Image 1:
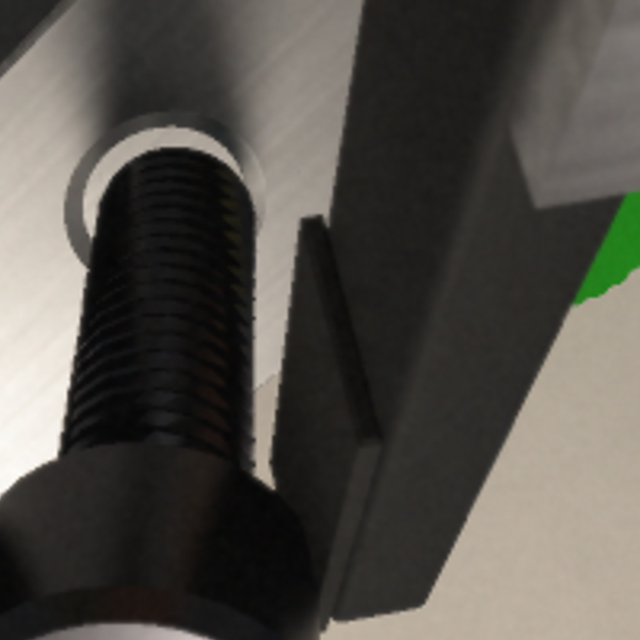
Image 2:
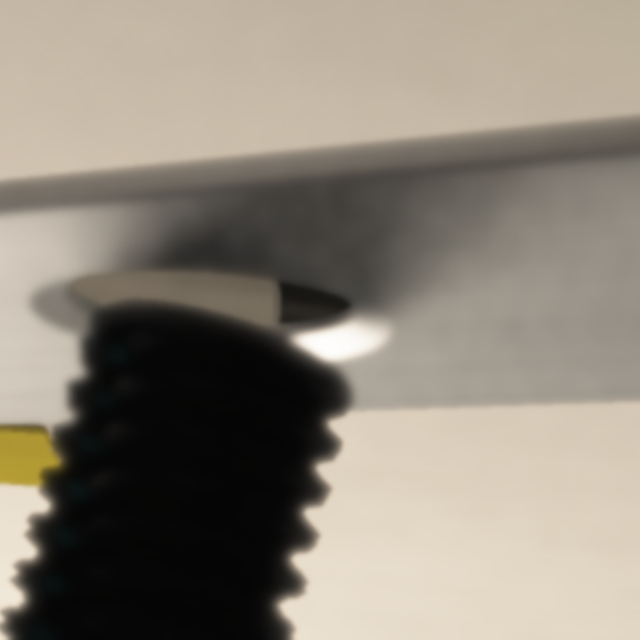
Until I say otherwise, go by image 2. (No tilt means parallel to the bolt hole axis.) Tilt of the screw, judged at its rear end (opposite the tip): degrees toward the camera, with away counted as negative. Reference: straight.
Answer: 2°
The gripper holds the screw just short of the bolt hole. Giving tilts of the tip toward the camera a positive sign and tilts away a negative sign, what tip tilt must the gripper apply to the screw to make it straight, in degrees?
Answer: +2°
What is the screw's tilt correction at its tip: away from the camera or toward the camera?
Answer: The tip needs 2° toward the camera.
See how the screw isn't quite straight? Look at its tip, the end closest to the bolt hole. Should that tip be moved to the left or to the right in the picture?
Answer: Left
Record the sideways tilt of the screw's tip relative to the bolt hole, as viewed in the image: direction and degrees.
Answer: Right, 12°
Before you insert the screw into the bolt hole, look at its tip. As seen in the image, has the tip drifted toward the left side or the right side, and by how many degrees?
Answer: The right side, 12 degrees
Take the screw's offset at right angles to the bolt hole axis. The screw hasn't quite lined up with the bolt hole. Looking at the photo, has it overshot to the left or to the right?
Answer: It has overshot to the right.
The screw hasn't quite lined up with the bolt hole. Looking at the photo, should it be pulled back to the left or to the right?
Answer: It should be pulled back to the left.
